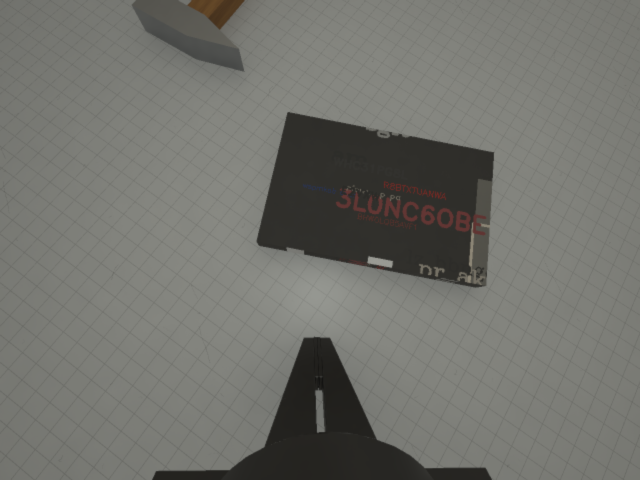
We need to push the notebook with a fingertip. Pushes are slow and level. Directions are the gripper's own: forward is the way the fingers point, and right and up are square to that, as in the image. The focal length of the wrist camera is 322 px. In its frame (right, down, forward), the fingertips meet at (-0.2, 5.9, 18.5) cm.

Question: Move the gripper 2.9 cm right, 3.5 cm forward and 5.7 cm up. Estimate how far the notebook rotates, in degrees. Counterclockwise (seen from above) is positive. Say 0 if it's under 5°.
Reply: 0

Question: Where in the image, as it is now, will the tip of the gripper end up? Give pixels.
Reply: (363, 231)

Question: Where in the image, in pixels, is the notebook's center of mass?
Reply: (379, 197)
